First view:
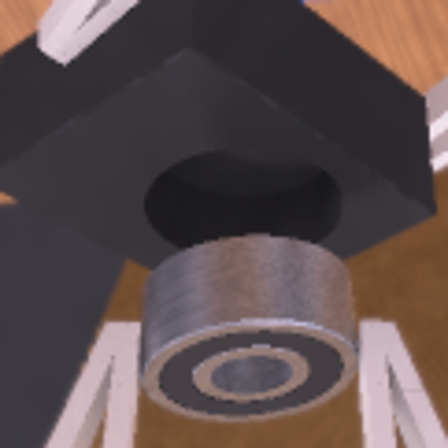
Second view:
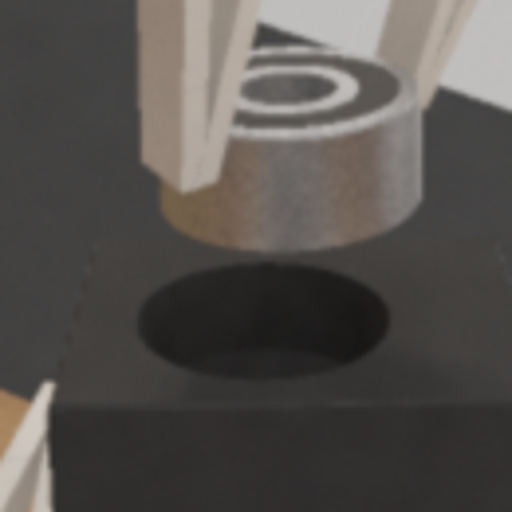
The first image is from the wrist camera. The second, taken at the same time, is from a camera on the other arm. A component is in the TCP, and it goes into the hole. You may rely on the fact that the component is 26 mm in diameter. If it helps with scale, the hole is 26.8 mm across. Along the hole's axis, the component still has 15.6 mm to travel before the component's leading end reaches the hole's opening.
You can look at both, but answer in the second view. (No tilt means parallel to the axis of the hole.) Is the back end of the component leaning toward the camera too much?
Yes
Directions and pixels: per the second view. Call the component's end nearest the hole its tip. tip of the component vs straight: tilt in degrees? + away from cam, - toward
+2°
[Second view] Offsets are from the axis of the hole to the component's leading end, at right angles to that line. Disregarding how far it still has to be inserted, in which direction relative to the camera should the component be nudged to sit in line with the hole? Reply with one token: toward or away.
away
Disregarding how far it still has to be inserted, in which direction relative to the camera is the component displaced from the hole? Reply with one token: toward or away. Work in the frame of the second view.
toward
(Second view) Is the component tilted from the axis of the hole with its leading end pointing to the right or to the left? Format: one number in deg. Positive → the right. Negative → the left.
3
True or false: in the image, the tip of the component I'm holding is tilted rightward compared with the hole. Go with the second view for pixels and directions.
True
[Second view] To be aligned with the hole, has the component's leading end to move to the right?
no
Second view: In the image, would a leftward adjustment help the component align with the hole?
Yes
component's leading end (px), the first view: (247, 291)
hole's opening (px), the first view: (245, 208)
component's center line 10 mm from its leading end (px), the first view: (251, 364)
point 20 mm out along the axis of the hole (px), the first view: (243, 339)
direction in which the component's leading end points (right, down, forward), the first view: [-0.13, -0.77, 0.63]
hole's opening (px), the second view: (264, 316)
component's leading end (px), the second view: (292, 193)
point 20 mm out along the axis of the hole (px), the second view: (266, 141)
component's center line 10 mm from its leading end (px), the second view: (288, 101)
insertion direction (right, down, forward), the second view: [-0.06, 0.94, 0.33]
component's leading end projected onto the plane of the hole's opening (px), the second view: (289, 330)
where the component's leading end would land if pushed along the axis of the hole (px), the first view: (249, 190)
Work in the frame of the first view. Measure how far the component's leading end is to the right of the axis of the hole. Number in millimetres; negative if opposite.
0.5
